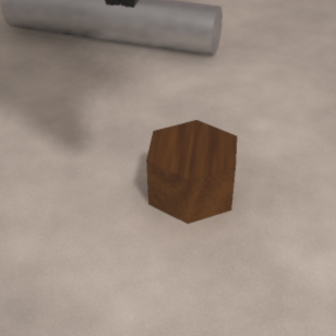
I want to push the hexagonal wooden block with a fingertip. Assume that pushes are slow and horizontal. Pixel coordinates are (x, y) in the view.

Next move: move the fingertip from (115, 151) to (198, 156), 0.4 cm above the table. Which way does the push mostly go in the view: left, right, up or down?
right

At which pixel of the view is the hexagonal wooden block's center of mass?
(192, 170)

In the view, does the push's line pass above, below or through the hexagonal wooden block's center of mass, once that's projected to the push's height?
Above it

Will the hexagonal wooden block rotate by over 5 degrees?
Yes.
